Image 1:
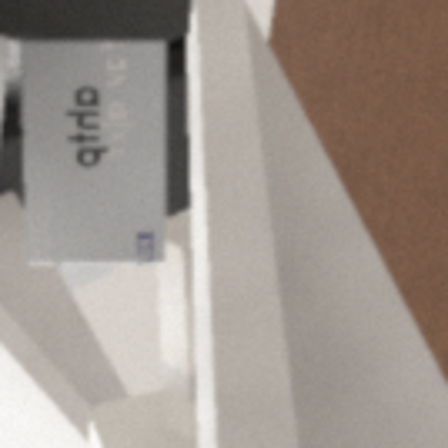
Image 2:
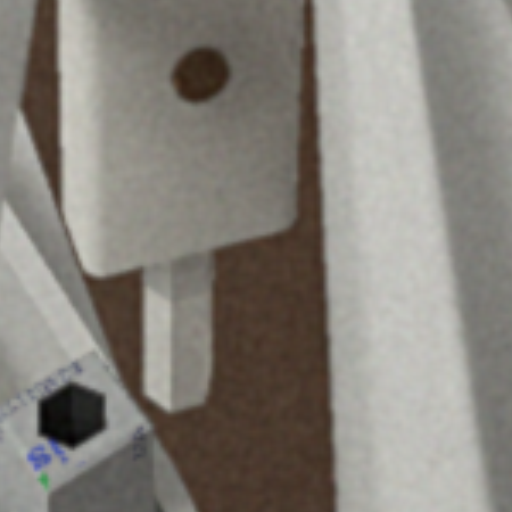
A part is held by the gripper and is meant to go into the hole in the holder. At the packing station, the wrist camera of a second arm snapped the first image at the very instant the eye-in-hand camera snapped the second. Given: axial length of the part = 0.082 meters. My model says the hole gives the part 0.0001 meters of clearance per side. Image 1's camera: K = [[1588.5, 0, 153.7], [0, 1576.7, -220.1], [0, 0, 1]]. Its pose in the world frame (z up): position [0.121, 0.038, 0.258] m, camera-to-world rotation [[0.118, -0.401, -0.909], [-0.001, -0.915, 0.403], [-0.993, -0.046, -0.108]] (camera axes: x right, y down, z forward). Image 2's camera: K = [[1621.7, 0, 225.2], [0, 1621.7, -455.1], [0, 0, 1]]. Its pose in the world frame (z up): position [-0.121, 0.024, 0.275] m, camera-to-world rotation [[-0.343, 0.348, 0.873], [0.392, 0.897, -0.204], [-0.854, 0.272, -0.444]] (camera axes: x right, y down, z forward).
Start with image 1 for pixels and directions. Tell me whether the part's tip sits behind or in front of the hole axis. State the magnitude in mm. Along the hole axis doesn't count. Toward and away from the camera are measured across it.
behind, 5 mm

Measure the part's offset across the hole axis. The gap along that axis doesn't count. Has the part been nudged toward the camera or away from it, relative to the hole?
Away from it

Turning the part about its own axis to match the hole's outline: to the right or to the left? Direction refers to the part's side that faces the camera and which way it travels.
left

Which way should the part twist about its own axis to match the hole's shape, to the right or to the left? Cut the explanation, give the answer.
left

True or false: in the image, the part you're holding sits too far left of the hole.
False

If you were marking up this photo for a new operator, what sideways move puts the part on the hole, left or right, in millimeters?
Left, 6 mm

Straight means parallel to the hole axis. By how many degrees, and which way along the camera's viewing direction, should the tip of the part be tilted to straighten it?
3° toward the camera

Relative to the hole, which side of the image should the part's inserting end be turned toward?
Right

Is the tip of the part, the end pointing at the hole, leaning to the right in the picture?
No
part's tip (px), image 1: (190, 229)
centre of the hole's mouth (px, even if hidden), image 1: (98, 230)
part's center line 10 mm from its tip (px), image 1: (195, 349)
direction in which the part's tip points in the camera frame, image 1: [-0.04, -0.96, -0.28]
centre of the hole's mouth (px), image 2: (71, 414)
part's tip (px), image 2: (177, 385)
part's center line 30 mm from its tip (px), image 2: (180, 44)
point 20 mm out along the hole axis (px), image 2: (63, 212)
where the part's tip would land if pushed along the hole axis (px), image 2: (177, 415)
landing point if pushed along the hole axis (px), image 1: (190, 191)
